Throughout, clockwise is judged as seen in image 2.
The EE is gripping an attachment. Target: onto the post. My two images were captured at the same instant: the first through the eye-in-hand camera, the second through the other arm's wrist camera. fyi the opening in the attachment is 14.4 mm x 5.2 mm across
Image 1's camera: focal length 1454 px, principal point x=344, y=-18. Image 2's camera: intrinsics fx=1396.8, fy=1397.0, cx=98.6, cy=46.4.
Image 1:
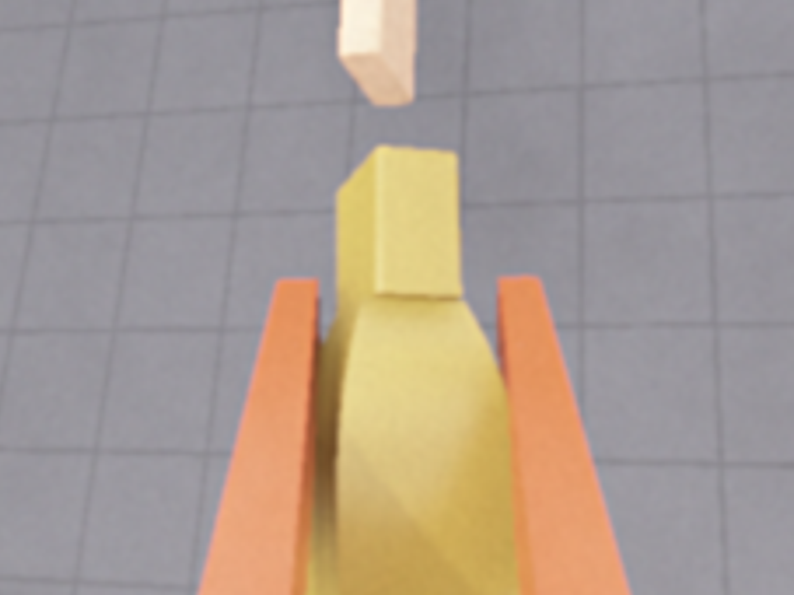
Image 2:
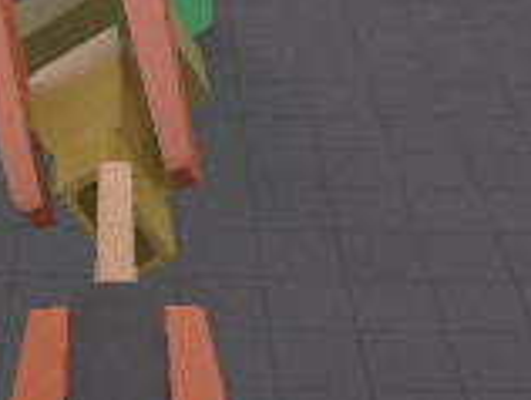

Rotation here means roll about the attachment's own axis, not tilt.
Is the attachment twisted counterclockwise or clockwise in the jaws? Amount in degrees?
16° counterclockwise
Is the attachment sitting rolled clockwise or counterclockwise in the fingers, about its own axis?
Counterclockwise
